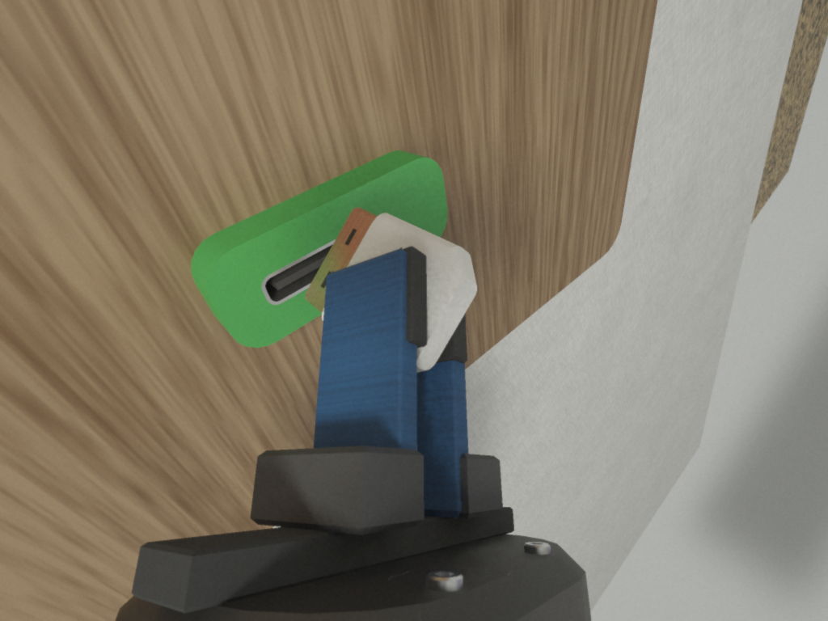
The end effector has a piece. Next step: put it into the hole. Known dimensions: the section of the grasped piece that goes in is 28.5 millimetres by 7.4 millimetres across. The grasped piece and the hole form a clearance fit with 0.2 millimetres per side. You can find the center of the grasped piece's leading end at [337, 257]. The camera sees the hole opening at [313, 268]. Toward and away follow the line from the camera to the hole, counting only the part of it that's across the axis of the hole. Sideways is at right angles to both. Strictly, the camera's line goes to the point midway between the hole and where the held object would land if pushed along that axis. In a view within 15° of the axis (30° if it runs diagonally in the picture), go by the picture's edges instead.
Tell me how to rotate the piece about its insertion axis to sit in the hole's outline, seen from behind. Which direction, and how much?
Clockwise, 37.7 degrees
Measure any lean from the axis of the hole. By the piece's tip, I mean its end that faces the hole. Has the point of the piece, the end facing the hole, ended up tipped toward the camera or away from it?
Toward the camera
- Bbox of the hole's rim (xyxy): [262, 234, 357, 304]
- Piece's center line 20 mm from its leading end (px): [383, 285]
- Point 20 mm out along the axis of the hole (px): [352, 295]
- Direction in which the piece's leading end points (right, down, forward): [-0.66, -0.42, 0.62]
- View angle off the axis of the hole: 36.0 deg
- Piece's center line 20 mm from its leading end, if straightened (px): [382, 284]
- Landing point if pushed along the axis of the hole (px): [321, 246]
